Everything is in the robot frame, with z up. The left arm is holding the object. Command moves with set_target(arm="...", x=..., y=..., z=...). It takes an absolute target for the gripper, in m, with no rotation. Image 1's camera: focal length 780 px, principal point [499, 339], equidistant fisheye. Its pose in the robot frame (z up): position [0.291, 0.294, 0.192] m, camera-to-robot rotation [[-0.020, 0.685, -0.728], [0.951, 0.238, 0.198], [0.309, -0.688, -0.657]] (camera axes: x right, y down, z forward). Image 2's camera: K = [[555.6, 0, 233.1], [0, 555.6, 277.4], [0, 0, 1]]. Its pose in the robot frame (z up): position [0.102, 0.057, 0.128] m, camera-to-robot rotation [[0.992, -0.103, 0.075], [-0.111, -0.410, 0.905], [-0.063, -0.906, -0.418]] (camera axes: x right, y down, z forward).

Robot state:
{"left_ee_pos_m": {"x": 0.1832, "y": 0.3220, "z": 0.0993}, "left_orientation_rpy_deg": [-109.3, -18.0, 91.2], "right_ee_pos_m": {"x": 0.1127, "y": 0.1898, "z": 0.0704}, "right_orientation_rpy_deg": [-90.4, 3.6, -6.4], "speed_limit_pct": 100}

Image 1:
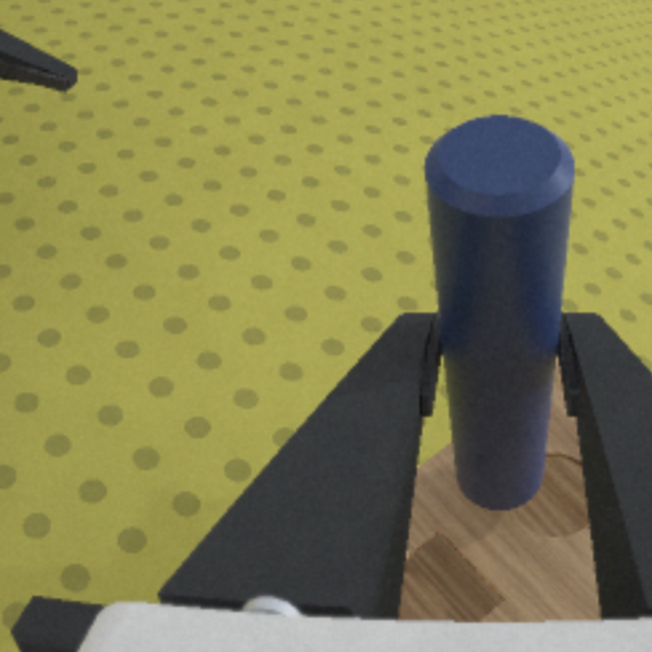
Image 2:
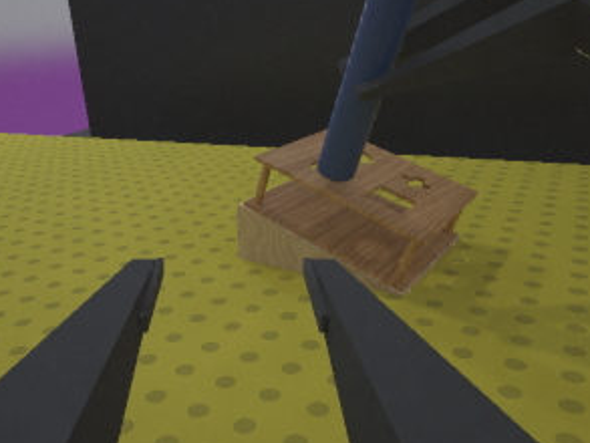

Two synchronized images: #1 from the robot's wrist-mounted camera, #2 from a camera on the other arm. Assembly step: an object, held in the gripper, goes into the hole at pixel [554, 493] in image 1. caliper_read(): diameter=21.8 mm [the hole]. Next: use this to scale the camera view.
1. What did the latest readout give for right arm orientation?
[-90.4, 3.6, -6.4]

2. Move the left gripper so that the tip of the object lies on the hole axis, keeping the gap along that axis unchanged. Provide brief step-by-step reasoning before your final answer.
Now at {"x": 0.1832, "y": 0.3220, "z": 0.0993}
Move by {"x": 0.0024, "y": 0.0133, "z": 0.0025}
x: 0.1832 + 0.0024 = 0.1856
y: 0.3220 + 0.0133 = 0.3353
z: 0.0993 + 0.0025 = 0.1018
=> set_target(arm="left", x=0.1856, y=0.3353, z=0.1018)
